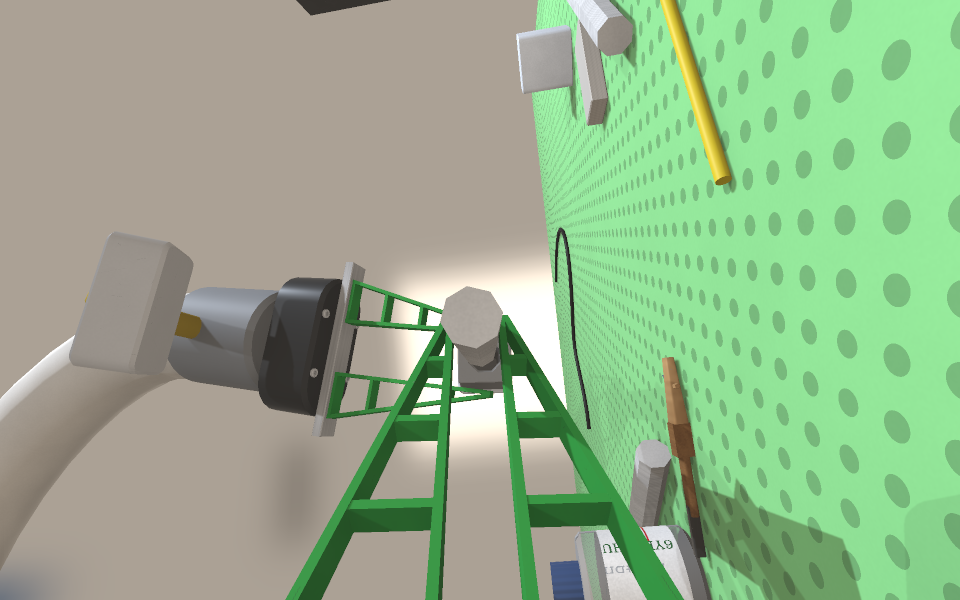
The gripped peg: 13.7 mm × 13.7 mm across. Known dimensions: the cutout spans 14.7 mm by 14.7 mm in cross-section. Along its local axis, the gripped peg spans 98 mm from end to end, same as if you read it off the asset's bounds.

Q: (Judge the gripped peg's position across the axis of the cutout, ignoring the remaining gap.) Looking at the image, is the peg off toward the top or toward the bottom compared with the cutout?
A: It's off toward the bottom of the image.

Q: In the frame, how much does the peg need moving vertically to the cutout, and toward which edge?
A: 1.0 mm, toward the top edge

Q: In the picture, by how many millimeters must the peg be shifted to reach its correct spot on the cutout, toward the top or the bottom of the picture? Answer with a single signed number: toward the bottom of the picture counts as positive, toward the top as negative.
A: -1.0 mm

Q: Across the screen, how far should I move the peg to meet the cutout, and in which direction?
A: 2.4 mm to the right

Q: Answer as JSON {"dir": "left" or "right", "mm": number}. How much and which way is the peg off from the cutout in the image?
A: {"dir": "left", "mm": 2.4}

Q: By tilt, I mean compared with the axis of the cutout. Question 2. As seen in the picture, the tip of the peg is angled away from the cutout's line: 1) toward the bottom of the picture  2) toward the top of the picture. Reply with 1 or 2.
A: 2

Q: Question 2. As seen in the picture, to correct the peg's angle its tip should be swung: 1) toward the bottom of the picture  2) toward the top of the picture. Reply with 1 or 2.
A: 1

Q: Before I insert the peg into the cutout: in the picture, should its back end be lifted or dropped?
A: Lifted
